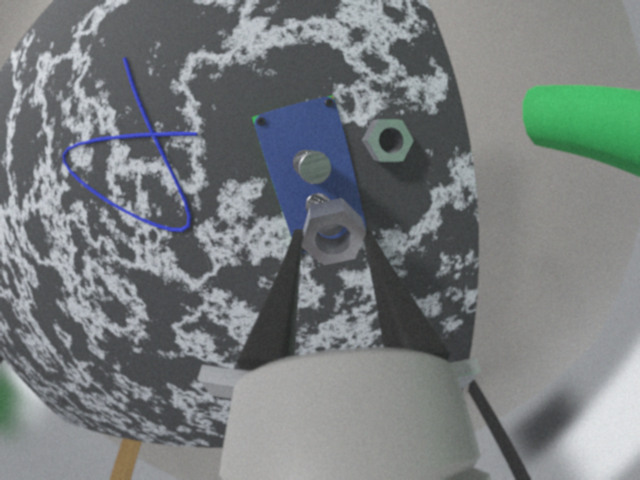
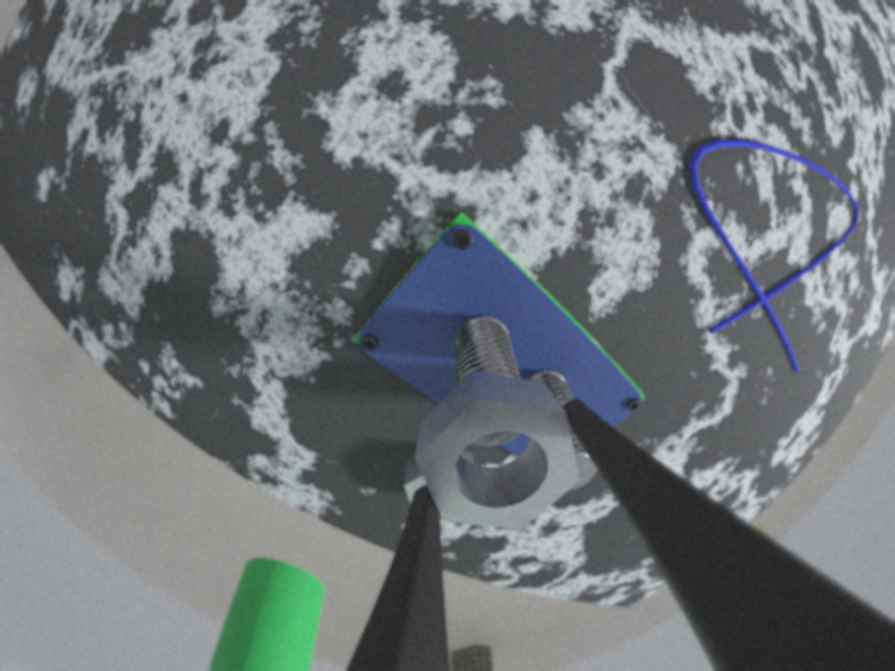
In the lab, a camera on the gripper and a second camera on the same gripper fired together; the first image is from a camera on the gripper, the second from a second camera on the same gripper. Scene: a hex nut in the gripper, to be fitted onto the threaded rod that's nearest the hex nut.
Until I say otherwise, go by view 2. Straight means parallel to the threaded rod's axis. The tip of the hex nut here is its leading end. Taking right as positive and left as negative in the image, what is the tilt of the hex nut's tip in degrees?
-4°
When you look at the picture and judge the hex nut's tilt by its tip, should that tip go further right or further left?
The tip should go further right.
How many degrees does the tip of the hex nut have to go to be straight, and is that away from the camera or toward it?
15°, toward the camera
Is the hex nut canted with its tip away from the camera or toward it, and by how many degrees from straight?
Tip away from the camera, 15°
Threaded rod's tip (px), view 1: x=330, y=222
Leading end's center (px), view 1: x=332, y=224
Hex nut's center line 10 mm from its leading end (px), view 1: x=332, y=233
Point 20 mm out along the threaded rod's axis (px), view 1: x=338, y=233
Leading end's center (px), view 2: x=492, y=434
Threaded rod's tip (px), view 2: x=491, y=422
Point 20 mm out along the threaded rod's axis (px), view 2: x=497, y=482
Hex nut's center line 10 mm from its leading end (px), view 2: x=497, y=455
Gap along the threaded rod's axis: 4 mm
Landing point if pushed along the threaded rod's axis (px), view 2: x=491, y=422
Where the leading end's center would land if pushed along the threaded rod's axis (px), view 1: x=330, y=222
